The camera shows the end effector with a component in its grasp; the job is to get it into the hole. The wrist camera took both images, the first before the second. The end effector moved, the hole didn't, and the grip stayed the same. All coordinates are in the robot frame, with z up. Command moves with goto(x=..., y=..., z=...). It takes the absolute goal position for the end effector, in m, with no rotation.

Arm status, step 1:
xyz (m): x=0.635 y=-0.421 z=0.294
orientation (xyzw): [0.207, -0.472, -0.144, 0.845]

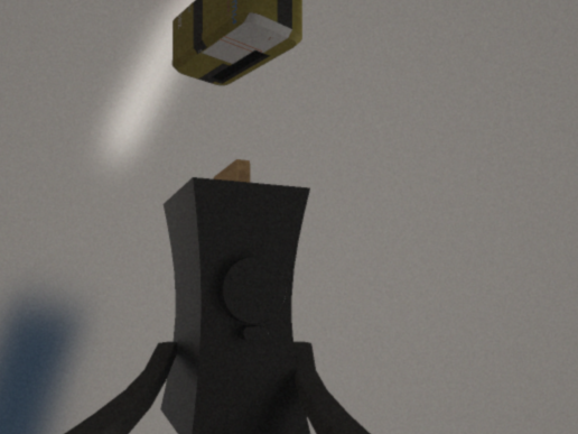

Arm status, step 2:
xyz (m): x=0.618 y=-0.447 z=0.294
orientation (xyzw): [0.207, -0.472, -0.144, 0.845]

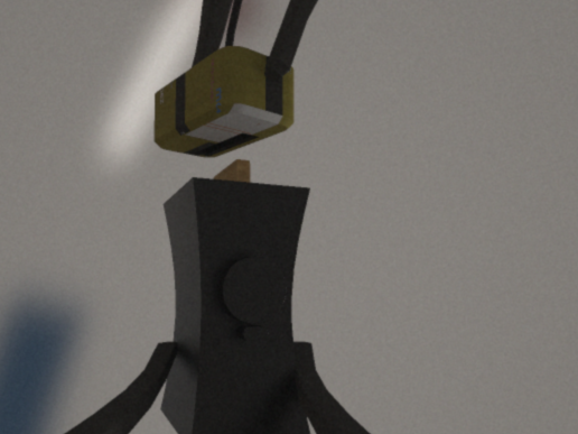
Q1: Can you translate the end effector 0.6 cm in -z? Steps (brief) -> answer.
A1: Now at x=0.618 y=-0.447 z=0.294
Move by x=0.000 y=0.000 z=-0.006
x: 0.618 + 0.000 = 0.618
y: -0.447 + 0.000 = -0.447
z: 0.294 - 0.006 = 0.288
Final answer: goto(x=0.618, y=-0.447, z=0.288)
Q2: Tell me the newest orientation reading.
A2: [0.207, -0.472, -0.144, 0.845]
